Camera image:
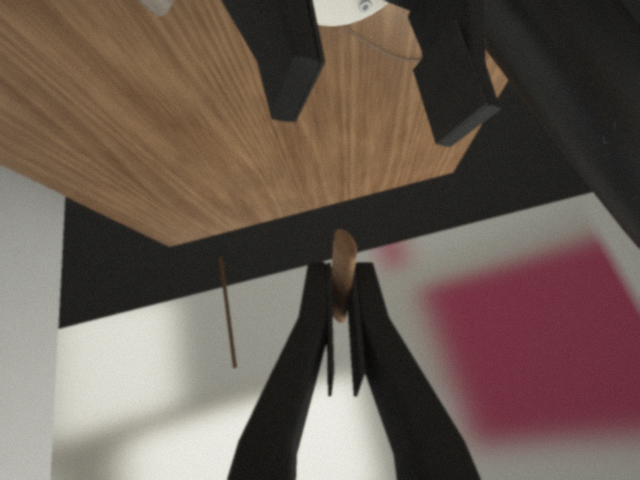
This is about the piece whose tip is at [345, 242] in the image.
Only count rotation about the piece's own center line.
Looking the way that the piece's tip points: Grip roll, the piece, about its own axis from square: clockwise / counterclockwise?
Clockwise
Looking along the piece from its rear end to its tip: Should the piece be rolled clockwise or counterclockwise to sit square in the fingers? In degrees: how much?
14.6° counterclockwise
